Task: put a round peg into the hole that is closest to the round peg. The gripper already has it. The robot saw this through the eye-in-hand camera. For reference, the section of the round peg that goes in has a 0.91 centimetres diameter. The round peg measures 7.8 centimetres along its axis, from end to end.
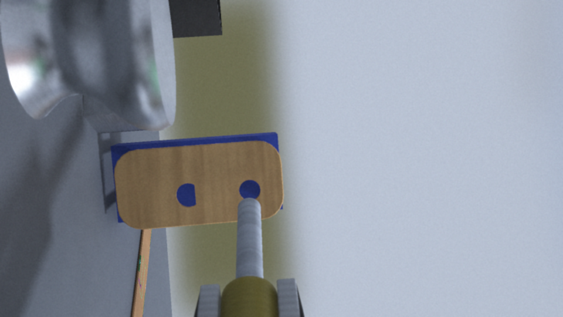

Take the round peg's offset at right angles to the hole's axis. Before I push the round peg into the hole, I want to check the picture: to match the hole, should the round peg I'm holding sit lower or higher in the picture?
higher
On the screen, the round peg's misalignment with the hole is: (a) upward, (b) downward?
(b) downward
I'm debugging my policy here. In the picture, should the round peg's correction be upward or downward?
Upward
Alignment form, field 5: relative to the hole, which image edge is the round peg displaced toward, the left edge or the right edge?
Left edge
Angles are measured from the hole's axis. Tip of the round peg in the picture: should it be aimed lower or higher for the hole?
lower
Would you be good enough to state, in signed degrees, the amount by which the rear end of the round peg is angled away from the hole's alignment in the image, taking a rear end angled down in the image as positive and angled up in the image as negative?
+21°
